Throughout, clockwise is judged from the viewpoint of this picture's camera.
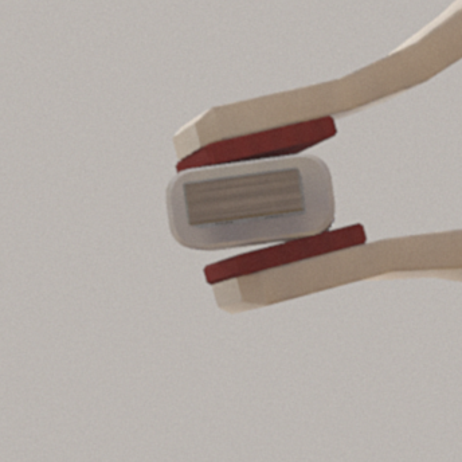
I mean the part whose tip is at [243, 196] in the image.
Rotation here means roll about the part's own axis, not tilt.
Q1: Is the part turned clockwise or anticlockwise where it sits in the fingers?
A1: clockwise
